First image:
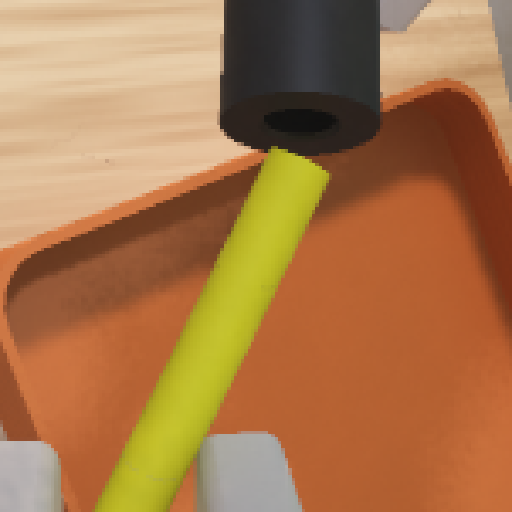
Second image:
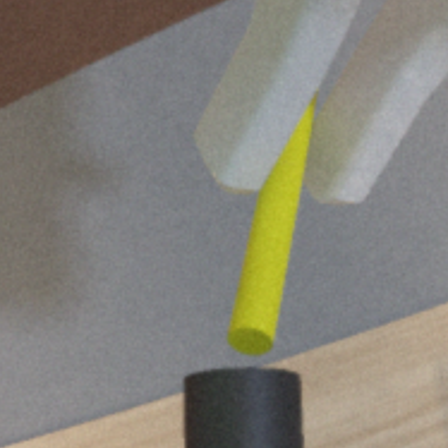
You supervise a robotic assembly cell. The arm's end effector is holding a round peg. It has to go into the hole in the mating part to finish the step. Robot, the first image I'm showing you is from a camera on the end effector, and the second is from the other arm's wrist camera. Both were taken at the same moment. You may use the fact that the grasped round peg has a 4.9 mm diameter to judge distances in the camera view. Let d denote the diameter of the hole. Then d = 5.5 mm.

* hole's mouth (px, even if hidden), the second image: [241, 378]
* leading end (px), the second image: [249, 341]
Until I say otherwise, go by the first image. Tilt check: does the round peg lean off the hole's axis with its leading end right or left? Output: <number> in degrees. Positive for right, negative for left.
24
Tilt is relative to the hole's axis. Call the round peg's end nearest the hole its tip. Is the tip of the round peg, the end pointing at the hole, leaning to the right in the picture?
Yes
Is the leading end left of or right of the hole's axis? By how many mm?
0 mm
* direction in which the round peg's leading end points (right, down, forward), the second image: [-0.15, 0.69, -0.71]
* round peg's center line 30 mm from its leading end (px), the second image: [287, 151]
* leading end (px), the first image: [300, 162]
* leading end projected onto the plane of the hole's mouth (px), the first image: [301, 117]
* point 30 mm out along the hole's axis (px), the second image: [235, 118]
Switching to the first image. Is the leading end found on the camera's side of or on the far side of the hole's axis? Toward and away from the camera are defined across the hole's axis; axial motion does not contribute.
camera's side
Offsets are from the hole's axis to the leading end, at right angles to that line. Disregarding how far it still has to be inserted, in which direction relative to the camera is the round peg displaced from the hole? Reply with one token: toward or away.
toward
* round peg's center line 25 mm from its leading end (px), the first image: [152, 468]
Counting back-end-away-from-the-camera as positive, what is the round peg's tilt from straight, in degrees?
12 degrees
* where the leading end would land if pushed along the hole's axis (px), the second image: [250, 376]
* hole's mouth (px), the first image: [300, 125]
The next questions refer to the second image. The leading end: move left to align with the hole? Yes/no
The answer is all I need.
yes
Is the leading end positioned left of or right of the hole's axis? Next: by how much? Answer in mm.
right, 1 mm
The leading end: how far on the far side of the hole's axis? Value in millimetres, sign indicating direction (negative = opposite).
-1
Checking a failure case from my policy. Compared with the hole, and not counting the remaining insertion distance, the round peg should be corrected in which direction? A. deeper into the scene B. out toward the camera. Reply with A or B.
A
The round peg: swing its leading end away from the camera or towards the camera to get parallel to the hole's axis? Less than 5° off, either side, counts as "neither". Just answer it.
away
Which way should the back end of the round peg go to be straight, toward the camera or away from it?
Toward the camera, by 24°.
